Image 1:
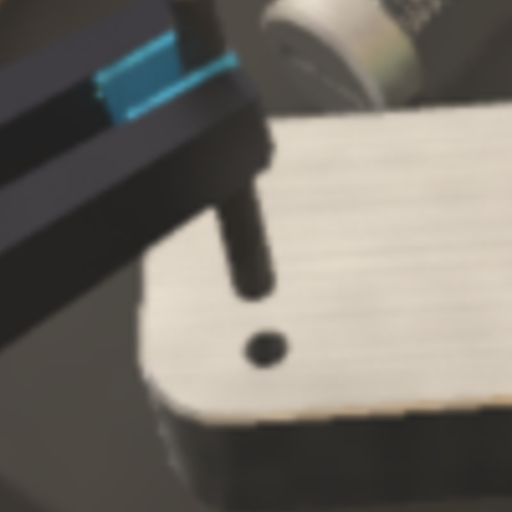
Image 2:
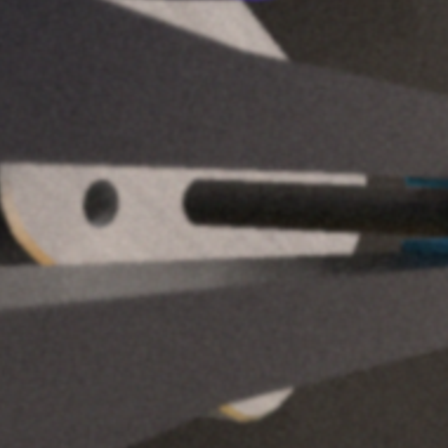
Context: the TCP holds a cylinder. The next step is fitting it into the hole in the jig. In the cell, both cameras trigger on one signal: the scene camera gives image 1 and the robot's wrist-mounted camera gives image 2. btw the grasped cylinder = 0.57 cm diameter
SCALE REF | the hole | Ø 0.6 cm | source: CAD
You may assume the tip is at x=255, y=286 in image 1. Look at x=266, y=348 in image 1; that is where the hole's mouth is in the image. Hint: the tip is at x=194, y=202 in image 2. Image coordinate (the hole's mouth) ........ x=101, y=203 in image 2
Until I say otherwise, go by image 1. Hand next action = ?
Move the cylinder 1 mm to the left and 1 mm toward the viewer. Then slide it straight in.
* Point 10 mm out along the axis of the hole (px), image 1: x=255, y=306
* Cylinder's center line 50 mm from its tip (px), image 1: x=199, y=40
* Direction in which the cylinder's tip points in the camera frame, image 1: [0.03, 0.64, 0.76]
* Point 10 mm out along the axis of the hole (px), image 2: x=169, y=208
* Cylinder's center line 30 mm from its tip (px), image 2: x=420, y=212
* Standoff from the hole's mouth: 13 mm
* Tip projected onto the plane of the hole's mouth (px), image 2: x=108, y=195
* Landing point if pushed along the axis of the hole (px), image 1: x=269, y=339
